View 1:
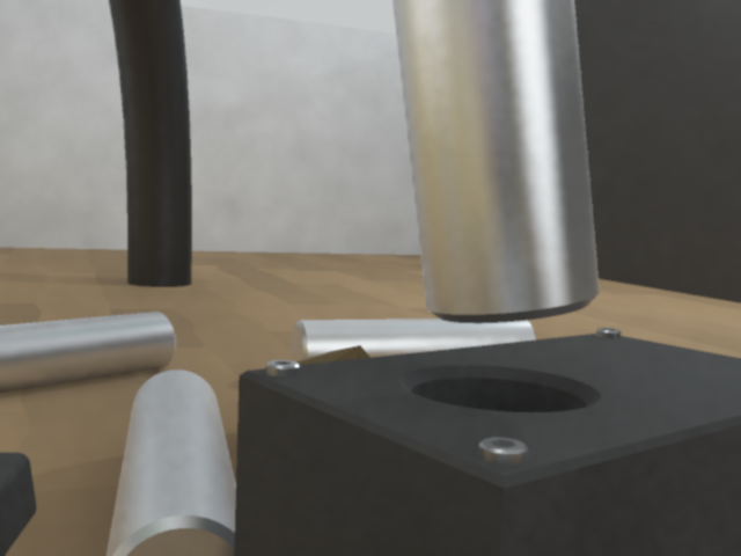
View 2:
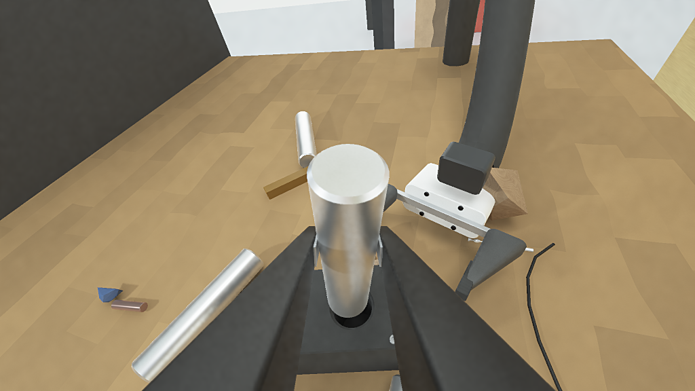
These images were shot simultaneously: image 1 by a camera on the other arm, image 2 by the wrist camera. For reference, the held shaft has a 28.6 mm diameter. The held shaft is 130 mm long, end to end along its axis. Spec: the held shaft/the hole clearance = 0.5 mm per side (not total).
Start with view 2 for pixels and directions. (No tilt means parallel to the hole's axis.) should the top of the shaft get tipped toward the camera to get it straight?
no
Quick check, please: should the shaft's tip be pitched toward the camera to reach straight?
Yes
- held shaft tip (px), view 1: (512, 308)
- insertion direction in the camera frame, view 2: [0.13, 0.69, 0.71]
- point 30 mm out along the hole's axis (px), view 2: (346, 287)
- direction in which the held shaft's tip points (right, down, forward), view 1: [0.12, 0.99, 0.11]
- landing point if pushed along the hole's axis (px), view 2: (350, 304)
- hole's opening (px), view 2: (351, 306)
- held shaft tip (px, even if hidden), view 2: (347, 297)
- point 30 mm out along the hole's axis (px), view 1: (509, 208)
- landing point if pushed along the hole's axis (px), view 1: (507, 386)
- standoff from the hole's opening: 13.3 mm
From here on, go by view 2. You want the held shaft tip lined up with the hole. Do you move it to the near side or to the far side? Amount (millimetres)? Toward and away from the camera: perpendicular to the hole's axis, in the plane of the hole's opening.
near side, 1.3 mm
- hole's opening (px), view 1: (498, 385)
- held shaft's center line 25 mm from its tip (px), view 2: (347, 283)
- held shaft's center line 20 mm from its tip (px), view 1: (500, 189)
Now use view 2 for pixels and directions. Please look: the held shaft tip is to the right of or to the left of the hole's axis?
left
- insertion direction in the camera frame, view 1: [-0.04, 0.99, 0.10]
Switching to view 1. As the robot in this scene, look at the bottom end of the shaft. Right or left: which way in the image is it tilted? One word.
right
